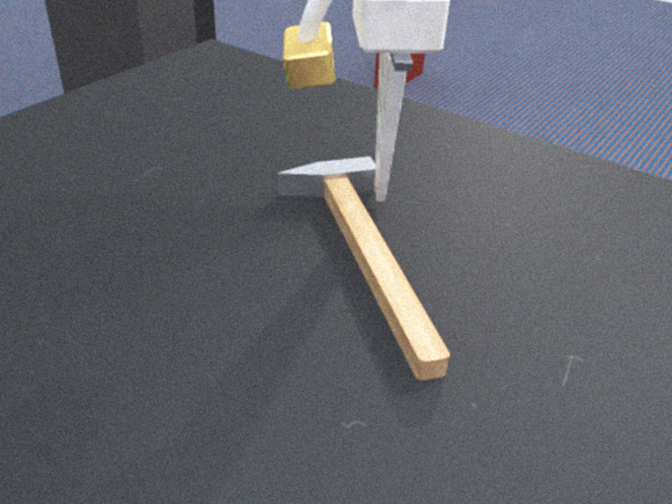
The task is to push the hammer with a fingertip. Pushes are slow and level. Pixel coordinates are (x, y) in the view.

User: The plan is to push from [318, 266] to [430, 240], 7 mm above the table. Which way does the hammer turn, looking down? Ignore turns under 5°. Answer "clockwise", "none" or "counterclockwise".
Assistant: counterclockwise
